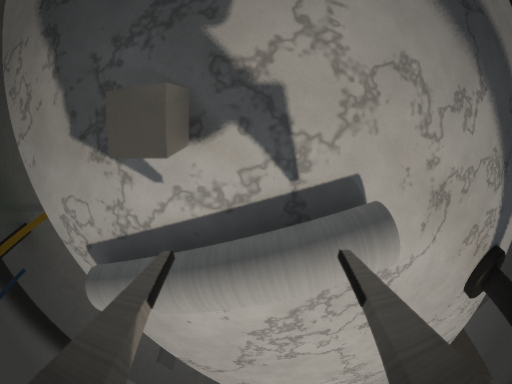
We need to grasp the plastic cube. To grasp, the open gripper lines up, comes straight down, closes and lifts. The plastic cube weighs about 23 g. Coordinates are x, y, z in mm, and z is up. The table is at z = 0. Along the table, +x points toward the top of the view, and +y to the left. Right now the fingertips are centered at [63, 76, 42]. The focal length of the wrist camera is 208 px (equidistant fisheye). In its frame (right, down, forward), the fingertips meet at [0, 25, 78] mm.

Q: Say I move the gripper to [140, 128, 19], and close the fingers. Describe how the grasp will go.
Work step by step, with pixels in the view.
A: Open fingertips: [86, 83] and [210, 54]
Their height above the table: 19 mm
Way in: clear.
Between the pads: nothing. They close 8 mm to the side of it.
Answer: The fingers miss it, and close on air.
